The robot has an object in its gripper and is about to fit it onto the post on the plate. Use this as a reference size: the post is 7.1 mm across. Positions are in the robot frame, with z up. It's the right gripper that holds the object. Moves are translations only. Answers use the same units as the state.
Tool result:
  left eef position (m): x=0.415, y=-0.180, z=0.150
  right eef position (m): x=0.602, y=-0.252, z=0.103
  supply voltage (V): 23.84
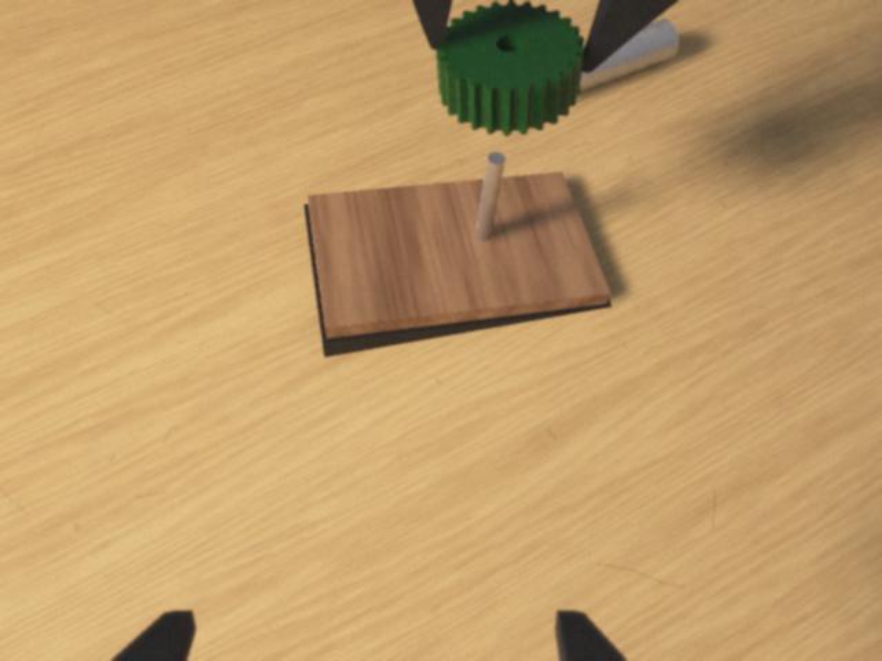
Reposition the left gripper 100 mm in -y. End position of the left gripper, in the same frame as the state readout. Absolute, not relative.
x=0.415, y=-0.280, z=0.150
